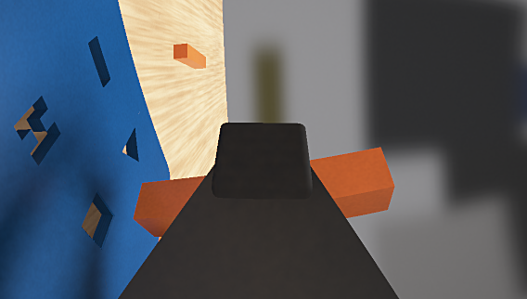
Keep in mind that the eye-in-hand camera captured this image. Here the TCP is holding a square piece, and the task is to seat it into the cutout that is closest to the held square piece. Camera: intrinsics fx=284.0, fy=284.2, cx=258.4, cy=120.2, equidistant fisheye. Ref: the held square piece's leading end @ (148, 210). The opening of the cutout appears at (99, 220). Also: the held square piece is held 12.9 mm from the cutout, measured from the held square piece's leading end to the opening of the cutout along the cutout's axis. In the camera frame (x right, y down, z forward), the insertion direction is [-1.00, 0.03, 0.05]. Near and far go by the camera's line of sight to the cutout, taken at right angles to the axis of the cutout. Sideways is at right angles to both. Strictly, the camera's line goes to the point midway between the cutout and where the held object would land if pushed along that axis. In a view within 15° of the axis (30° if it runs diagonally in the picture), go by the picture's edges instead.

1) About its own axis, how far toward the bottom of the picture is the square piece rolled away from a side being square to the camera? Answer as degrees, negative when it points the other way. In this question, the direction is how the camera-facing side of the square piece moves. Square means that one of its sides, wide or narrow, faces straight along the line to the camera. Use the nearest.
-31
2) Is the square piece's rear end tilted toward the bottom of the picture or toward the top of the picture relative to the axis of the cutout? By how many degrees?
up, 6°
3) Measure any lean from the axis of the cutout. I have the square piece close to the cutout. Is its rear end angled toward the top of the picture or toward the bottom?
Top
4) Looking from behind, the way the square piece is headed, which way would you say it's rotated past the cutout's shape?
Counterclockwise.
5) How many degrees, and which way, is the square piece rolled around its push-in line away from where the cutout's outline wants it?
6° counterclockwise.
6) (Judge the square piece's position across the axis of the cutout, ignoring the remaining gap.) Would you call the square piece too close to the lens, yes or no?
No
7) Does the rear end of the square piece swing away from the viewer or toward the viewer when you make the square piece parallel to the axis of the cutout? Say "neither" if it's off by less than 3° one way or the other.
away
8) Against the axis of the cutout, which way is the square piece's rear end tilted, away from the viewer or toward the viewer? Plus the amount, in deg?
toward, 8°
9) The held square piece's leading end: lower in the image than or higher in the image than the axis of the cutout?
higher
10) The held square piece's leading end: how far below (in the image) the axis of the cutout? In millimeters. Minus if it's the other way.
-4
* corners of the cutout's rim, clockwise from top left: (97, 192), (114, 215), (102, 248), (82, 226)
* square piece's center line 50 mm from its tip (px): (376, 181)
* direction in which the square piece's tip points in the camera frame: [-0.97, 0.17, 0.15]
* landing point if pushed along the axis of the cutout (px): (102, 206)
